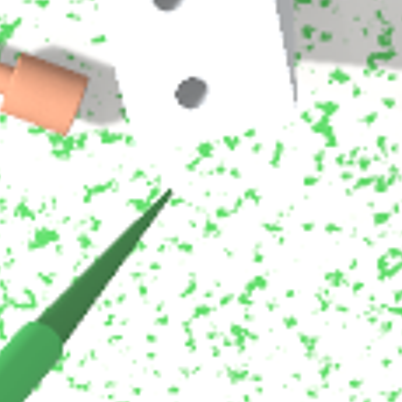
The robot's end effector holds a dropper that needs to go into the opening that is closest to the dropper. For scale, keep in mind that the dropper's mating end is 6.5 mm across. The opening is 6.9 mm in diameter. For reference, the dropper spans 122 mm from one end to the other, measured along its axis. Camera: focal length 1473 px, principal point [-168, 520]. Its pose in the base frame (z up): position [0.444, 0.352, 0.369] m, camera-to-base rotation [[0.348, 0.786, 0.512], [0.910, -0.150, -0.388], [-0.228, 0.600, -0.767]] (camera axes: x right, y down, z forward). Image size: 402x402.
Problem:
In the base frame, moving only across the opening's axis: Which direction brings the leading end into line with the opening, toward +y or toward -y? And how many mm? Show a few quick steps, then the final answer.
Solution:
Move to the right ≈ 2.1 mm, along [0.32, 0.95, 0.00]
Move away from the viewer ≈ 0.2 mm, along [0.95, -0.32, 0.00]
y: 2.1 × 0.95 + 0.2 × -0.32 = 1.9 mm
=> 1.9 mm +y
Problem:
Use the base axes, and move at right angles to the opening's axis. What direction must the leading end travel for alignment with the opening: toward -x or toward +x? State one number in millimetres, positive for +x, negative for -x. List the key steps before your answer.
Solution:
Move to the right ≈ 2.1 mm, along [0.32, 0.95, 0.00]
Move away from the viewer ≈ 0.2 mm, along [0.95, -0.32, 0.00]
x: 2.1 × 0.32 + 0.2 × 0.95 = 0.9 mm
=> 0.9
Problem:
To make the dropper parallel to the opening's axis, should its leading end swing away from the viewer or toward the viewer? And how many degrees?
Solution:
5° away
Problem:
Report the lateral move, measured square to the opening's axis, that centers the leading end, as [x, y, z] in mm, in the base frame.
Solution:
[0.9, 1.9, 0.0]
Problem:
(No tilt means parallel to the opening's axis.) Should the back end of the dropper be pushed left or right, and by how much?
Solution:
Right, 19°
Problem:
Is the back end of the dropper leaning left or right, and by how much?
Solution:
Left, 19°
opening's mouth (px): [192, 93]
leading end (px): [169, 192]
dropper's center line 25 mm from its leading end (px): [112, 259]
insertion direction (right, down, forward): [0.23, -0.60, 0.77]
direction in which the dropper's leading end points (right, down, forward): [0.53, -0.60, 0.60]
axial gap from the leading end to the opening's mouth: 48.4 mm
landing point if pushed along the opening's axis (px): [181, 91]
